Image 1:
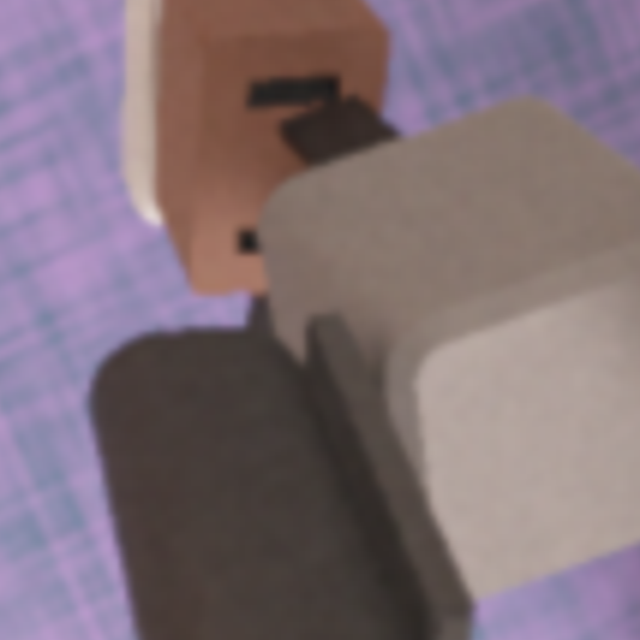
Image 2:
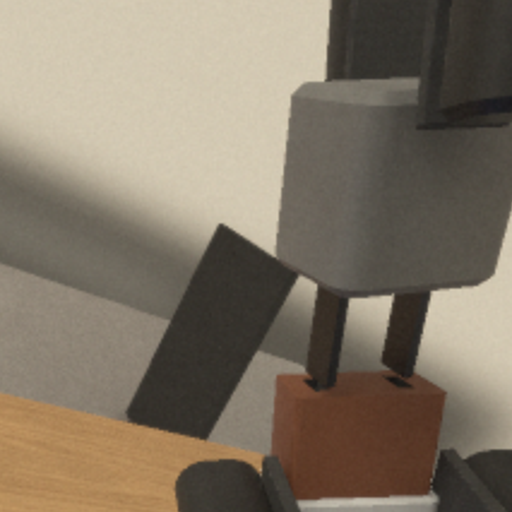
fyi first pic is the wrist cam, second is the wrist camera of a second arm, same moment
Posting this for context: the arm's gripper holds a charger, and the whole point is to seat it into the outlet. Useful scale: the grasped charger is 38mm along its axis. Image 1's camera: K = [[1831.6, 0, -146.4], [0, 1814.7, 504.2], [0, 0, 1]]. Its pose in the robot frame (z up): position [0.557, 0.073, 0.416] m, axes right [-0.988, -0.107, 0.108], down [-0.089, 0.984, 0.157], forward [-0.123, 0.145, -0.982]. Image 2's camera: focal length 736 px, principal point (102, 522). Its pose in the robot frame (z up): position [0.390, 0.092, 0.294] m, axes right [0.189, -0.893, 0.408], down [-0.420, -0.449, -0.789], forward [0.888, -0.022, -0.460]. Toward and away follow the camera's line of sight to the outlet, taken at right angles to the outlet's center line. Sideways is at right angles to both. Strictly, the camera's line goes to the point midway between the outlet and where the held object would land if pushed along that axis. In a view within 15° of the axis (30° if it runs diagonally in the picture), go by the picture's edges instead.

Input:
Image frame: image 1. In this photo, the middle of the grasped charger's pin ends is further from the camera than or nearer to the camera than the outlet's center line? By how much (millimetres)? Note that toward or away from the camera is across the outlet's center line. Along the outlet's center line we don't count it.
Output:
Further, 2.2 mm
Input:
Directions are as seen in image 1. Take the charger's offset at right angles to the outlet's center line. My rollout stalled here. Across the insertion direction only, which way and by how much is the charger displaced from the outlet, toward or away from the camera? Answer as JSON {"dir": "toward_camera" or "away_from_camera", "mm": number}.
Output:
{"dir": "away_from_camera", "mm": 2.2}
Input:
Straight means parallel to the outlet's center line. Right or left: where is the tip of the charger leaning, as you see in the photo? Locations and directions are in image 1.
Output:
left
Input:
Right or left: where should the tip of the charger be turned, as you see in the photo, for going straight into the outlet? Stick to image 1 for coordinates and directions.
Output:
right
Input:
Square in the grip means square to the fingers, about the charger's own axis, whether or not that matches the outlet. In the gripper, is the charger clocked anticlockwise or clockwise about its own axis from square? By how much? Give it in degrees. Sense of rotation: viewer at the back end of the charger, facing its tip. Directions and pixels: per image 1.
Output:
Anticlockwise, 13°
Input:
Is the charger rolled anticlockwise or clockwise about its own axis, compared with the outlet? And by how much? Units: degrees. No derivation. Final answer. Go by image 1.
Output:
Anticlockwise, 13°
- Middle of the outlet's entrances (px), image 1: (287, 167)
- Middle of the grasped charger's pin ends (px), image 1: (326, 185)
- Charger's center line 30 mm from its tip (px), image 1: (515, 373)
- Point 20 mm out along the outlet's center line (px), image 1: (358, 288)
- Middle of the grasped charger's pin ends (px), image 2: (358, 376)
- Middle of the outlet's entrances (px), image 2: (357, 383)
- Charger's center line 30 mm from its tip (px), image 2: (398, 155)
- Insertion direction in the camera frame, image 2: [0.03, 0.90, 0.43]
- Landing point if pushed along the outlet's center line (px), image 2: (356, 388)
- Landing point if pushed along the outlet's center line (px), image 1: (320, 175)
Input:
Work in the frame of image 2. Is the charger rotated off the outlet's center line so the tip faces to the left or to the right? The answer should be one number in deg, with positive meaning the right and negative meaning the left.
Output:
-3
